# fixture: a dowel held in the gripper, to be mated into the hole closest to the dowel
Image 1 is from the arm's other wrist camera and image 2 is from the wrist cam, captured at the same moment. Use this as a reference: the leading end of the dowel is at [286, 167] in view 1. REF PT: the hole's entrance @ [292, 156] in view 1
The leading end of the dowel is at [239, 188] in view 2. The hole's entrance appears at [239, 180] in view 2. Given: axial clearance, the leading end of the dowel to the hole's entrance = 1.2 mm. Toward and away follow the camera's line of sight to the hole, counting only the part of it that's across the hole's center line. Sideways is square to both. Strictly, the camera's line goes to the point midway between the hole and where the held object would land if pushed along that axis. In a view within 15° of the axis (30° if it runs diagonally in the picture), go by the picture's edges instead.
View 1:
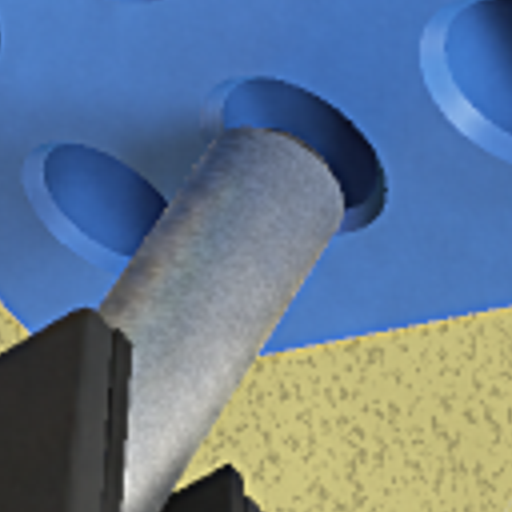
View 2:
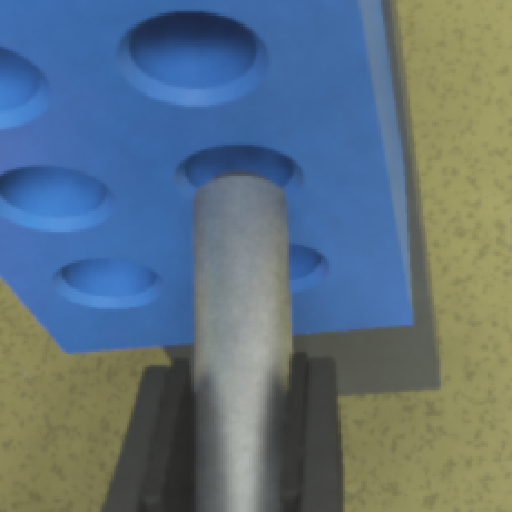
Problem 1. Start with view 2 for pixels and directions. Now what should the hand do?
It's lined up and straight, so push it straight in.

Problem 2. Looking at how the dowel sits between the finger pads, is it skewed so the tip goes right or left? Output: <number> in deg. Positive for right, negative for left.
-1.1

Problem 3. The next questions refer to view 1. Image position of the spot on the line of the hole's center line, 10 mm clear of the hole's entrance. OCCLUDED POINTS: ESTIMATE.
[232, 244]

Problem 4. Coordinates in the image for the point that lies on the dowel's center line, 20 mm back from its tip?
[164, 353]

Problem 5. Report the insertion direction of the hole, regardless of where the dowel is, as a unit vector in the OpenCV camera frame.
[0.47, -0.72, 0.51]

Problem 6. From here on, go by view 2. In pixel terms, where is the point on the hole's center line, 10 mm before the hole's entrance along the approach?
[239, 250]

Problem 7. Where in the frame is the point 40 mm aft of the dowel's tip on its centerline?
[246, 490]

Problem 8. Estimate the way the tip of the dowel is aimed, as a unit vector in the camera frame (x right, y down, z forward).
[-0.03, -0.94, 0.34]

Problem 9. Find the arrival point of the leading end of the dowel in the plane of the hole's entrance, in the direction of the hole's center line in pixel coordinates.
[239, 180]

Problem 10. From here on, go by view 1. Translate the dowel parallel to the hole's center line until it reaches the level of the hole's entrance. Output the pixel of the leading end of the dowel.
[293, 157]
